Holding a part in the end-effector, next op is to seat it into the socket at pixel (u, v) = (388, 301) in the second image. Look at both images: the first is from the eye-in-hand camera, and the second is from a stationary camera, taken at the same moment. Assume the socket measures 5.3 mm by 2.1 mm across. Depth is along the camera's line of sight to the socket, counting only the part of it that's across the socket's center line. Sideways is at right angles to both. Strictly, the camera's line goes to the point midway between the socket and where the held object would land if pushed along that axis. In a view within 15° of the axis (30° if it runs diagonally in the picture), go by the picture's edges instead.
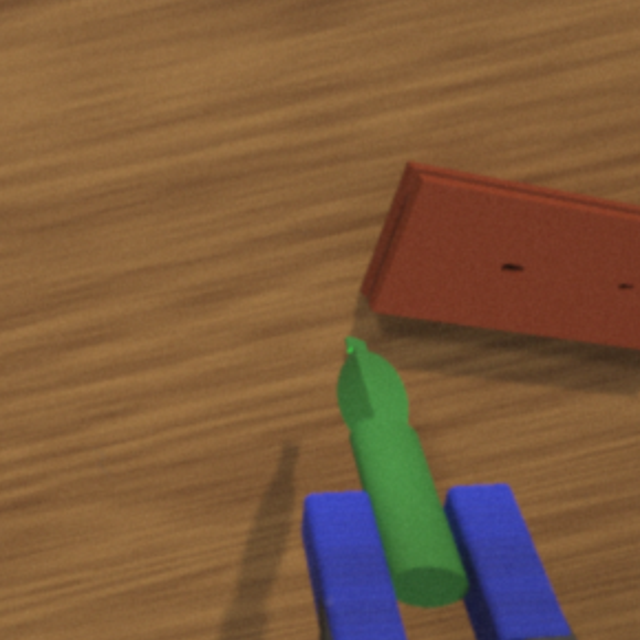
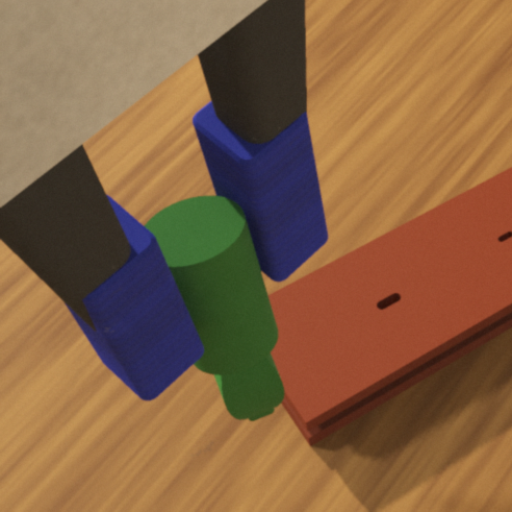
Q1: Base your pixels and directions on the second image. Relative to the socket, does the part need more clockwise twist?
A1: No.

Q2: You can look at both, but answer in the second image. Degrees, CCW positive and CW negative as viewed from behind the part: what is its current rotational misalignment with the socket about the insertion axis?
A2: -10°
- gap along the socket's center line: 12.6 mm
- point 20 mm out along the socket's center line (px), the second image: (386, 241)
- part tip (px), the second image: (261, 413)
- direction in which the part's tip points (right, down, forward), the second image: [-0.04, 0.49, 0.87]

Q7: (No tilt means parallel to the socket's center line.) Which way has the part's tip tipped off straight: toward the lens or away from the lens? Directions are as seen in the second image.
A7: Away from the lens, by 6°.

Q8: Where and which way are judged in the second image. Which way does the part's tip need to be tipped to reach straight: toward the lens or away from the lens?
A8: Toward the lens, by 6°.
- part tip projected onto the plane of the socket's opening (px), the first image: (337, 309)
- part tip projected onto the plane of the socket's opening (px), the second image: (269, 446)
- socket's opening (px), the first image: (512, 269)

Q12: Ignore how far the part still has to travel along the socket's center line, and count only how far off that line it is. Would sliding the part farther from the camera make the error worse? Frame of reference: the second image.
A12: No

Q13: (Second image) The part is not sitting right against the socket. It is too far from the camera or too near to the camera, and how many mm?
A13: Too near to the camera, by 27.2 mm.
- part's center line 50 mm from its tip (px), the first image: (409, 524)
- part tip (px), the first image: (354, 341)
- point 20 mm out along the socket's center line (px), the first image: (553, 318)
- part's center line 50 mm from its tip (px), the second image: (210, 279)

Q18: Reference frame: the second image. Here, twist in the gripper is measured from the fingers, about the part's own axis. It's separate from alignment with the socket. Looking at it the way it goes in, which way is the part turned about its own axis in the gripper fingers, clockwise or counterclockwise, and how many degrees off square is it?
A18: 24° clockwise

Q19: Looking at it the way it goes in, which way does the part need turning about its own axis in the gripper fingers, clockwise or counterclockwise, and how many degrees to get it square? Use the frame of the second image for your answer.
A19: 24° counterclockwise
